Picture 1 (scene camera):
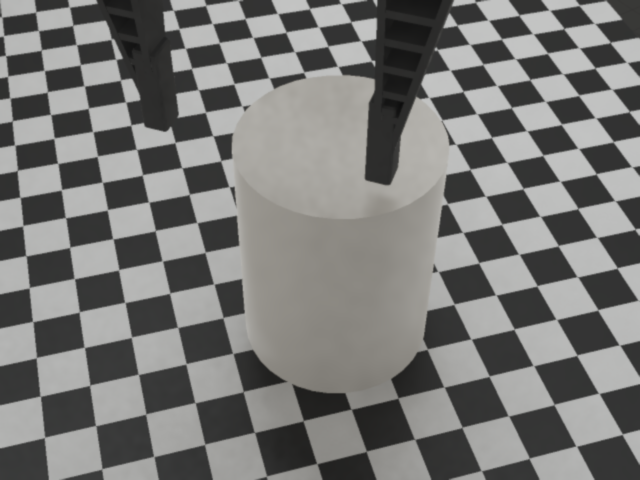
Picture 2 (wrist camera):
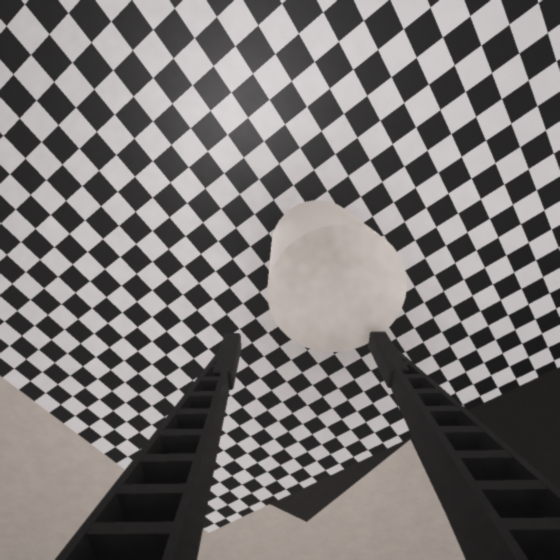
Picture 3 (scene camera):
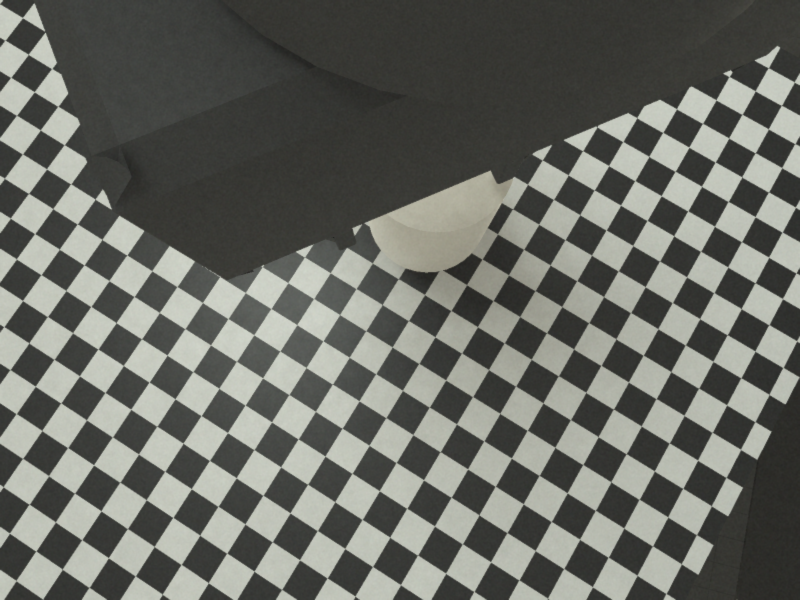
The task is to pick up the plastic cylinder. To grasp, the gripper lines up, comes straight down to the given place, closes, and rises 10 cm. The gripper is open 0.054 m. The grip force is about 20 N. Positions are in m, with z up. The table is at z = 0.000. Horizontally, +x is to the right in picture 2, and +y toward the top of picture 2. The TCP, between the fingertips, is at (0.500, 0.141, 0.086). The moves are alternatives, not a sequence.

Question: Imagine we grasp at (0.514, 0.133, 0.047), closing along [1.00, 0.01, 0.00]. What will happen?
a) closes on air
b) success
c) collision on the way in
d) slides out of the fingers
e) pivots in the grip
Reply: d

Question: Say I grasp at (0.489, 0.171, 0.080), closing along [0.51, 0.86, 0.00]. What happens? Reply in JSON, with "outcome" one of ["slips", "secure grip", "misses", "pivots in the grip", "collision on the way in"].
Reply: {"outcome": "misses"}
